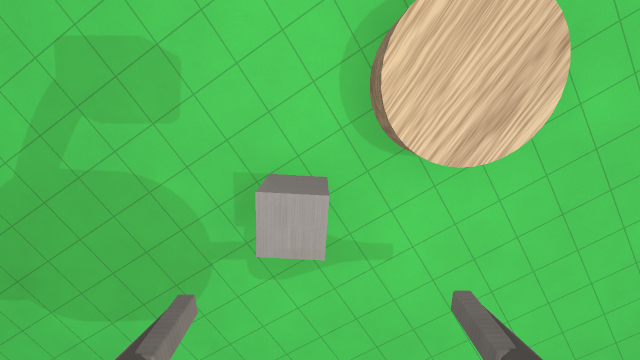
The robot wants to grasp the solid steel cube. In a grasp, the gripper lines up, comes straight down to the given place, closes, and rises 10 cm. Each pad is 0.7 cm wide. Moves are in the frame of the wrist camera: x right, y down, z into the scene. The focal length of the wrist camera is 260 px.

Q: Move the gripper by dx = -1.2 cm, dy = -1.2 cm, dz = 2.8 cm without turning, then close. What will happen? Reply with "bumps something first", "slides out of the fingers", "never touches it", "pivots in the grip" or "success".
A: never touches it

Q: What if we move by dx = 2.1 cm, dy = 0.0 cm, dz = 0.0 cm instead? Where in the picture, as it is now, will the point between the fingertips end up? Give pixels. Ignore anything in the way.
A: [374, 301]
